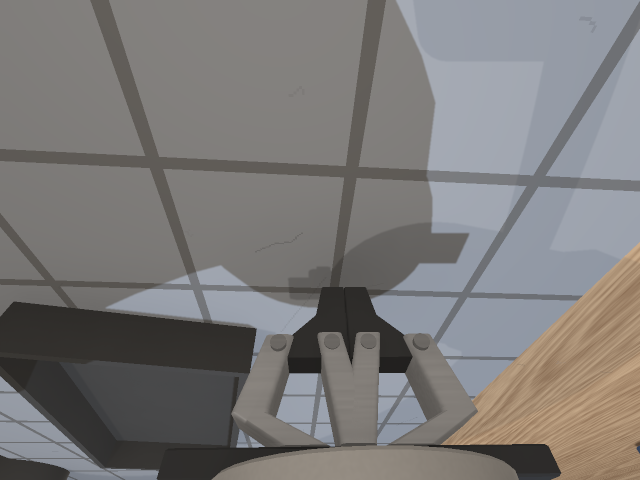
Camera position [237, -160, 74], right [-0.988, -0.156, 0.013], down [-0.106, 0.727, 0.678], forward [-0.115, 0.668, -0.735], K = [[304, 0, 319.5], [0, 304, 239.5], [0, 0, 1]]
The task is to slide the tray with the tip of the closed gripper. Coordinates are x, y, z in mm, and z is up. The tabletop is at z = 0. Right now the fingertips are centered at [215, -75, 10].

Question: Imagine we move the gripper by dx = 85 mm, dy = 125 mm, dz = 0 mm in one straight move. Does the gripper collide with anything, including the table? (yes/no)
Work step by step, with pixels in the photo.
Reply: Path of the gripper's tip: [343, 296] to [159, 411]
Height above the table: 10 mm to 10 mm
After 40 mm, a finger hits the tray at [231, 372].
Answer: yes
